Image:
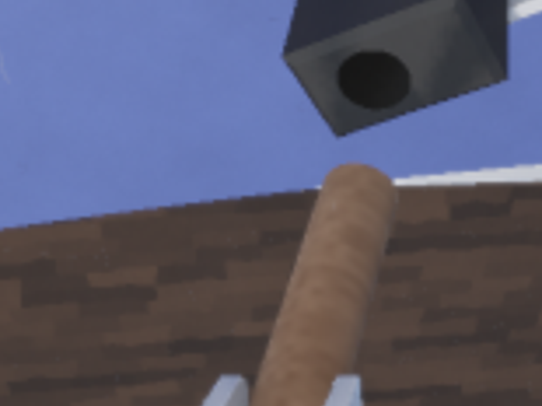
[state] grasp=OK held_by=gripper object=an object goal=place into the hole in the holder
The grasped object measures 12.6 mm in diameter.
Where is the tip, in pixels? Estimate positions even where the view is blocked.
(362, 184)

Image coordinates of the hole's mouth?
(374, 80)

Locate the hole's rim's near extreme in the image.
(378, 50)

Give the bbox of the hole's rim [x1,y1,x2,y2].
[337, 50, 411, 109]

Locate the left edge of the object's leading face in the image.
(336, 179)

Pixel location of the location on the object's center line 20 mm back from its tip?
(335, 272)

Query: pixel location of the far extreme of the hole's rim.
(369, 109)

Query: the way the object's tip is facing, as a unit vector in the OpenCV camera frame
[0.16, -0.76, 0.63]

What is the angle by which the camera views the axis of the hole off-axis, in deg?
37

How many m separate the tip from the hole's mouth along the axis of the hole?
0.024 m

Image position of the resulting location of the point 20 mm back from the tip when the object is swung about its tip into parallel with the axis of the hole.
(349, 273)

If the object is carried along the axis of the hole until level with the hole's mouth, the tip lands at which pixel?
(376, 94)

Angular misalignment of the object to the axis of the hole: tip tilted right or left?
right

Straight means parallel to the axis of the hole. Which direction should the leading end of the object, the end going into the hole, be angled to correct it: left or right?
left

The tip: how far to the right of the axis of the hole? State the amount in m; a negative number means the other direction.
0.001

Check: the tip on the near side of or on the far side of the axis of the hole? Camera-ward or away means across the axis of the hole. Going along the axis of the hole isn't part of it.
far side

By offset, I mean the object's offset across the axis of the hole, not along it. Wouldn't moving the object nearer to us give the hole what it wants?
Yes

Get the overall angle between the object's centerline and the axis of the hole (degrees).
6
